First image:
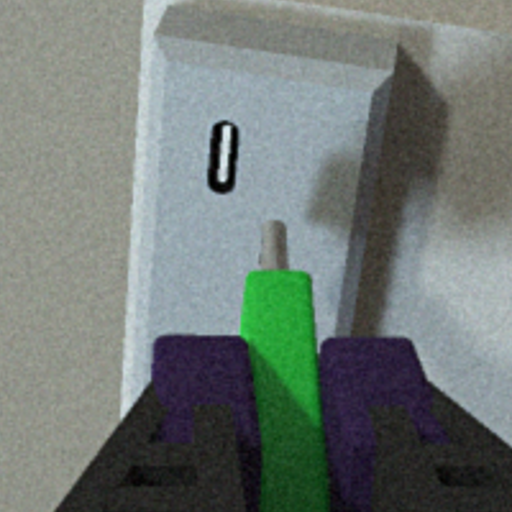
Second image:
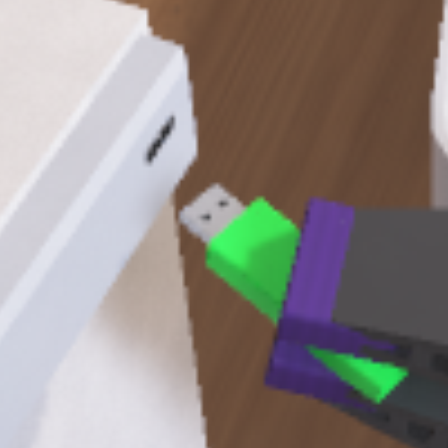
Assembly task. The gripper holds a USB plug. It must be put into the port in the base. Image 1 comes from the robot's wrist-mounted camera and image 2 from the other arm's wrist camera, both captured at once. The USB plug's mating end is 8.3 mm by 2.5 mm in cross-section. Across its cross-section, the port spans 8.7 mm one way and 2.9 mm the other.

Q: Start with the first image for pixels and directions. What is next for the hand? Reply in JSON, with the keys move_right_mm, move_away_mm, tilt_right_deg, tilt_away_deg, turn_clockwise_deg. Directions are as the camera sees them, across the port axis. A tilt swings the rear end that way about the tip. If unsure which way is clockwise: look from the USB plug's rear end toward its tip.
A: {"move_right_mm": -6.8, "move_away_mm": -3.1, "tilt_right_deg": -14, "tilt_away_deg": -14, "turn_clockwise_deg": 0}
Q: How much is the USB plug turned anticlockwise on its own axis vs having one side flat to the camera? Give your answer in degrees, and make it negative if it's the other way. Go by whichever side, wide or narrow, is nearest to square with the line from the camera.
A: -7
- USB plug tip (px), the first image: (270,245)
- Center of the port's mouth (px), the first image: (223,157)
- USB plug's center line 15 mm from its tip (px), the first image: (278,382)
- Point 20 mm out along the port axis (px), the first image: (183,278)
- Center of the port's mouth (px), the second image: (159,139)
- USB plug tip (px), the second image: (197,201)
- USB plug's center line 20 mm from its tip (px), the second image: (298,284)
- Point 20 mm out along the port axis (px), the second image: (282,179)
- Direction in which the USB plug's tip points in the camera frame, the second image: [-0.76, -0.58, 0.28]
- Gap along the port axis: 7.7 mm
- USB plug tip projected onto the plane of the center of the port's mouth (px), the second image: (151,185)
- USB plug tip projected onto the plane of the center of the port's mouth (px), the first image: (281,201)
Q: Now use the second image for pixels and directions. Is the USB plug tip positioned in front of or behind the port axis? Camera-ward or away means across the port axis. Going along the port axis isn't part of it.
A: Behind
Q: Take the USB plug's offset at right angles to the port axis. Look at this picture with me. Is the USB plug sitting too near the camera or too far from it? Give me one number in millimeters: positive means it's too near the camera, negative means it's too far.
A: -2.8 mm
